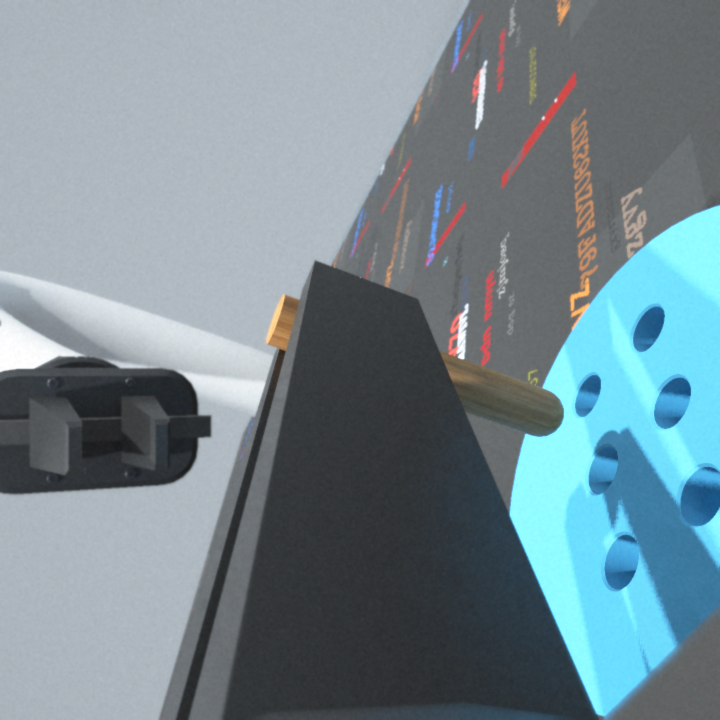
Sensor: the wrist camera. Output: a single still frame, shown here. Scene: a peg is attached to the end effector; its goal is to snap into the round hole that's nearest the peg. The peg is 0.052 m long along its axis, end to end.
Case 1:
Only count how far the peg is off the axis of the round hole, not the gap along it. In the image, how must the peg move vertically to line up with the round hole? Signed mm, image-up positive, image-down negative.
-6 mm
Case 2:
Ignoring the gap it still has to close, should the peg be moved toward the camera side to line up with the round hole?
Yes
